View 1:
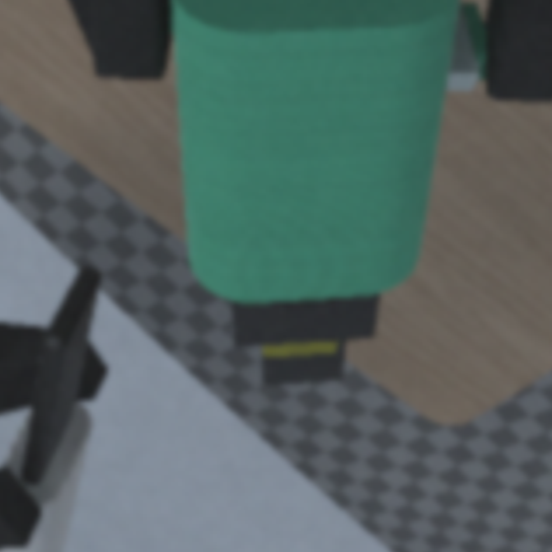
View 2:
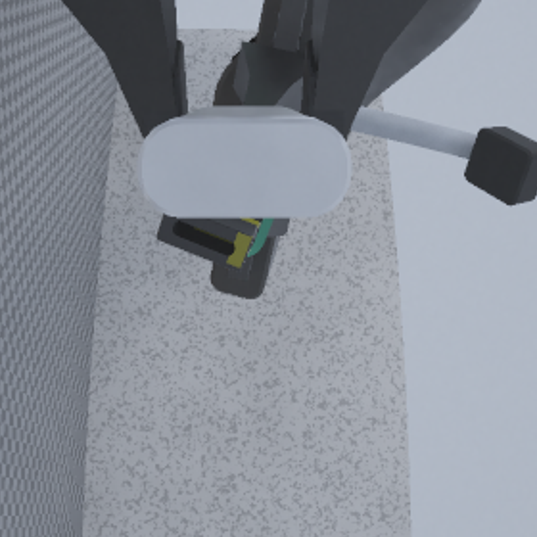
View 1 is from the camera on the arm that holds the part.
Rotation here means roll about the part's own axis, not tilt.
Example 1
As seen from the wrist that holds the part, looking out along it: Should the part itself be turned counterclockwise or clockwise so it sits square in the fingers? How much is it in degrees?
Clockwise, 8 degrees
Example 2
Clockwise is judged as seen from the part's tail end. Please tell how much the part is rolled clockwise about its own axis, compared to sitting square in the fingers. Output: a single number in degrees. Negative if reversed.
-8
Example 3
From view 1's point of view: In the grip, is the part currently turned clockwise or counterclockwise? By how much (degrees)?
Counterclockwise, 8 degrees
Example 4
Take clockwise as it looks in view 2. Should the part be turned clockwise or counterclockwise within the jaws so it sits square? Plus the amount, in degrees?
Counterclockwise, 8 degrees
